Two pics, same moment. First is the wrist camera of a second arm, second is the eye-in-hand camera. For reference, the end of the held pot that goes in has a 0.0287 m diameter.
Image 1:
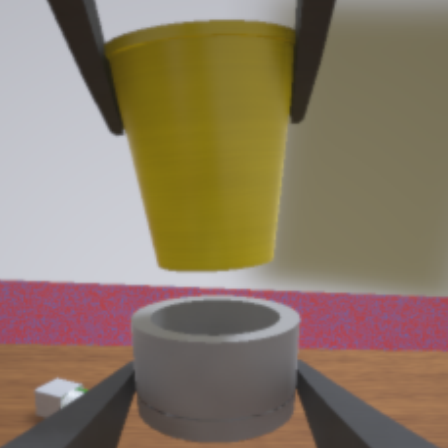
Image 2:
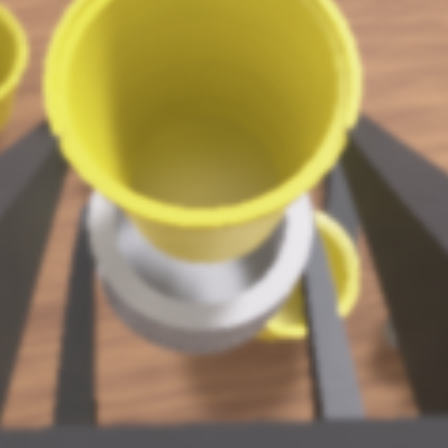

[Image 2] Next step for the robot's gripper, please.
Tilt the held pot's rear end 3.2° right, pivoting on its tip. Then slide it straight in.
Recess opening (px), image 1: (215, 315)
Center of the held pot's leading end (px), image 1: (215, 261)
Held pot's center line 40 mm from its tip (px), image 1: (203, 73)
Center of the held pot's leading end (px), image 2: (205, 187)
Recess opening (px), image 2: (201, 218)
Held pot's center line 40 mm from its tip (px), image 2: (203, 89)
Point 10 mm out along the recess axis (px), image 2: (203, 201)
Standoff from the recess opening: 13.5 mm
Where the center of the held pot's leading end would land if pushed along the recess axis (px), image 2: (201, 211)
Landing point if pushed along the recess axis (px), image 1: (215, 313)
